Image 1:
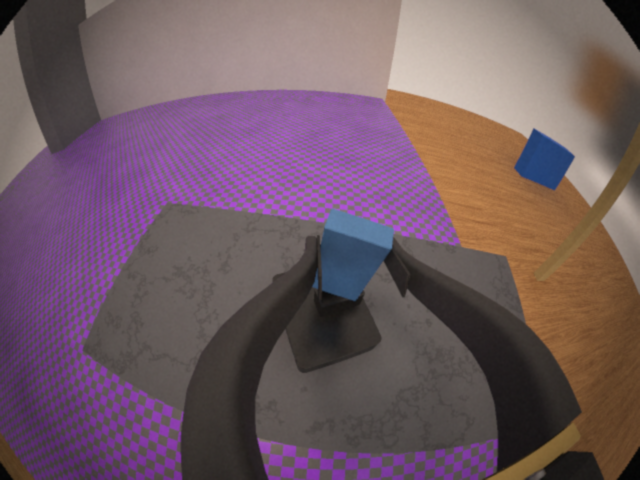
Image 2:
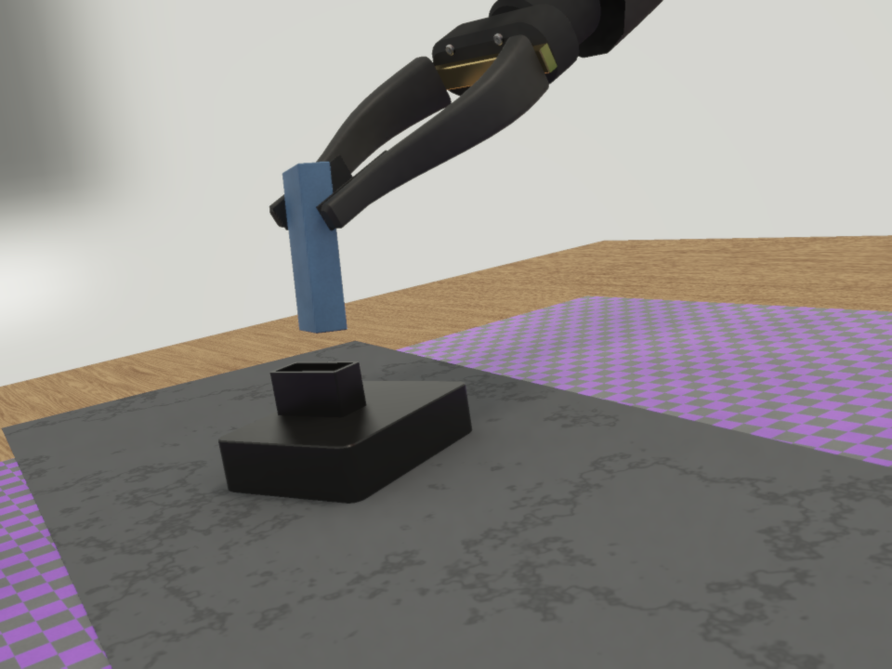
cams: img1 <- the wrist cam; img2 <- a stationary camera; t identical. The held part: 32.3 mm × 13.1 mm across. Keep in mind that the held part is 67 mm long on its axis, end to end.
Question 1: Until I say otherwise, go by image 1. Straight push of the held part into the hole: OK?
No. Swing the held part's tail end 4.4° left and 5.1° away from the camera, pivoting on its tip. Twist it 35.9° counterclockwise, as seen from its tail end. Move the held part 4 mm right and 5 mm away from the camera. Then slide it straight in.

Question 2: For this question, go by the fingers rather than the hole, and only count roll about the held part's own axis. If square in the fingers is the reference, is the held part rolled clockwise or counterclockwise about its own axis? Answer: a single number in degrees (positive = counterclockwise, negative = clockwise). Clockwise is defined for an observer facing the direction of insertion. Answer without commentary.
-17.8
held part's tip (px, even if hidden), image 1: (336, 286)
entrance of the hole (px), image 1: (340, 291)
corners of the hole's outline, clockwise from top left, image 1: (317, 289), (355, 278), (362, 292), (323, 305)
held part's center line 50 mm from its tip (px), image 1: (352, 247)
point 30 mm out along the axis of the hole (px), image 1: (346, 269)
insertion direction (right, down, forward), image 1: [-0.05, 0.62, 0.78]
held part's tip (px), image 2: (322, 330)
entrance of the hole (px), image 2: (314, 367)
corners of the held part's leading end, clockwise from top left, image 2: (300, 330), (327, 327), (346, 329), (316, 333)
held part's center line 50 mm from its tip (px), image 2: (309, 209)
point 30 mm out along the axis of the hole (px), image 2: (301, 297)
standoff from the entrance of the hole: 15 mm
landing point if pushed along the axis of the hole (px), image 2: (328, 365)
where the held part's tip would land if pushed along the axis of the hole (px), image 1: (333, 296)
